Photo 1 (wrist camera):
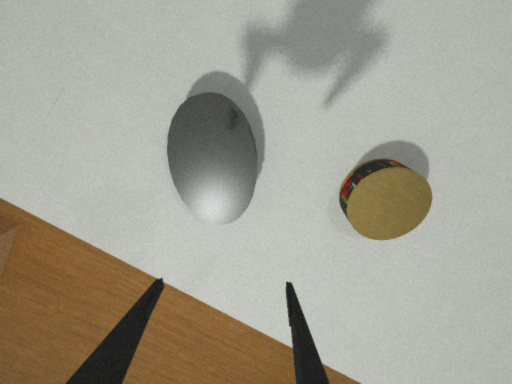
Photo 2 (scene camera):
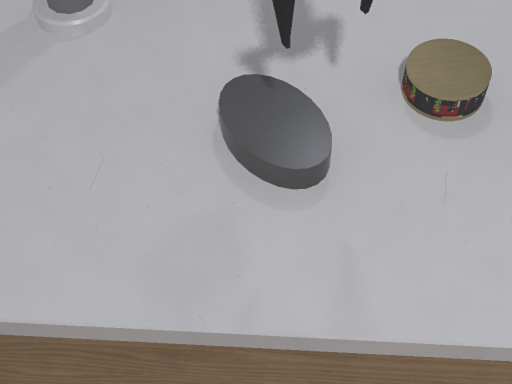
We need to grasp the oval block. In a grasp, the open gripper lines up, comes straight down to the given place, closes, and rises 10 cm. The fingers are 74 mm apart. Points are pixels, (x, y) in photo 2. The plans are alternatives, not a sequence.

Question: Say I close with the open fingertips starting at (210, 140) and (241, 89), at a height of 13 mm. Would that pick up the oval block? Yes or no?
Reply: No

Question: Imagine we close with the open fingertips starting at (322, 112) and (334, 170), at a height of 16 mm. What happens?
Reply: It slips out as the fingers close.
